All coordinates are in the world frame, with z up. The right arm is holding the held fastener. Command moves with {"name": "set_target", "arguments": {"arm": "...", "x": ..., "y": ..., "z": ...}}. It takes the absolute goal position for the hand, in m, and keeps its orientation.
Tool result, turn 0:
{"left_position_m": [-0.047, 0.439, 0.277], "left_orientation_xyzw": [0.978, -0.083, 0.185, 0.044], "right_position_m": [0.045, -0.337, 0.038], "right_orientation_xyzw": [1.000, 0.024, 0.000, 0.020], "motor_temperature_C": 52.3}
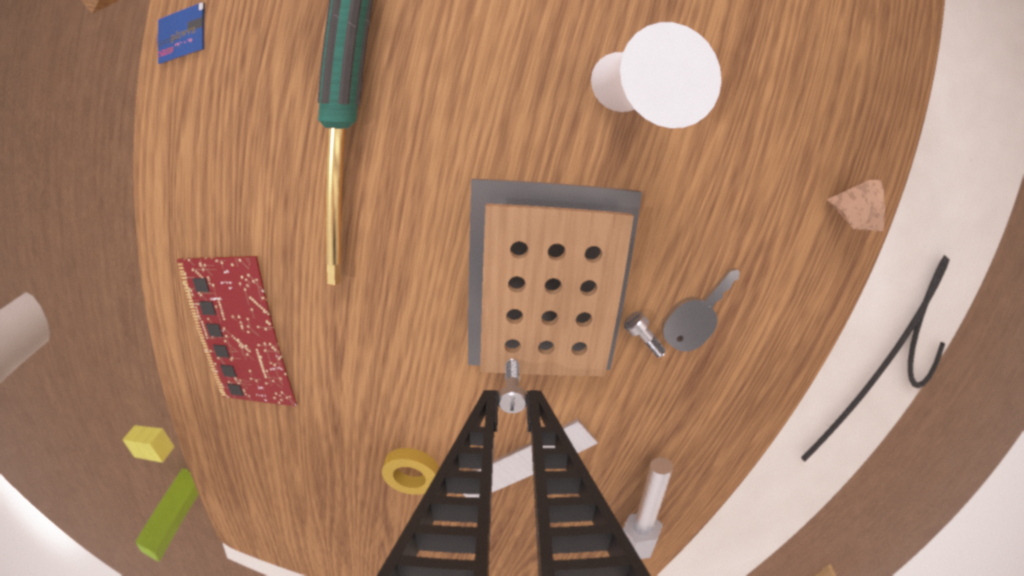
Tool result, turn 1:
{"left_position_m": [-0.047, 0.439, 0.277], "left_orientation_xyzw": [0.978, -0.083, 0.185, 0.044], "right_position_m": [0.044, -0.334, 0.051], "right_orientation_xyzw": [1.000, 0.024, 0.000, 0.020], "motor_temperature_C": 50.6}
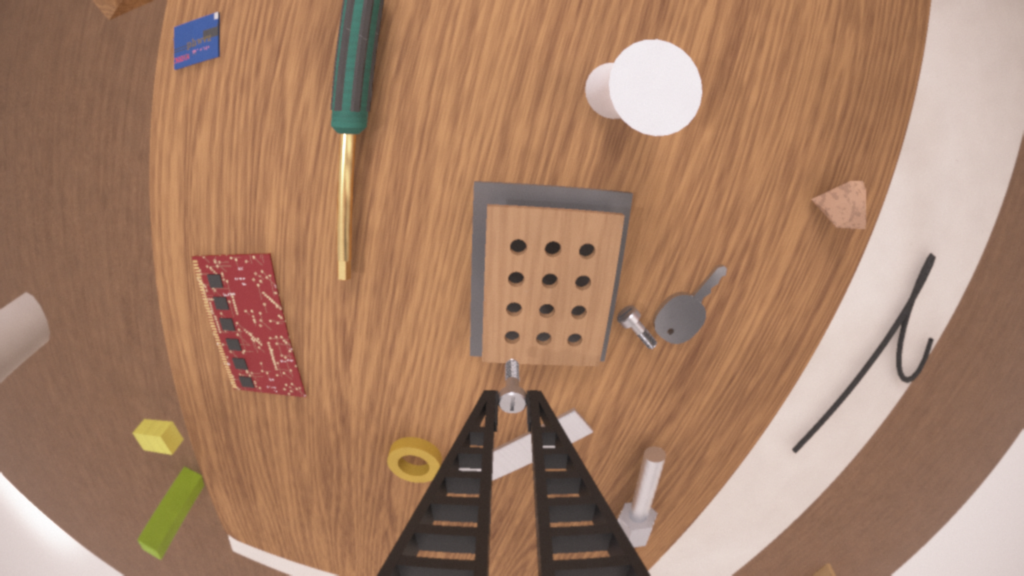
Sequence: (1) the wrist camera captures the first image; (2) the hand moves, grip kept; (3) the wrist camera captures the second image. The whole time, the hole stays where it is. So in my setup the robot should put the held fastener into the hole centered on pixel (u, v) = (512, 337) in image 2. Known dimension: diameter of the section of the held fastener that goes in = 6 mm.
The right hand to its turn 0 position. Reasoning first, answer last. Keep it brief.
Now at [0.044, -0.334, 0.051]
Move by [0.001, -0.003, -0.013]
x: 0.044 + 0.001 = 0.045
y: -0.334 - 0.003 = -0.337
z: 0.051 - 0.013 = 0.038
Final answer: {"name": "set_target", "arguments": {"arm": "right", "x": 0.045, "y": -0.337, "z": 0.038}}
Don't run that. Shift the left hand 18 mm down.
{"name": "set_target", "arguments": {"arm": "left", "x": -0.047, "y": 0.439, "z": 0.259}}
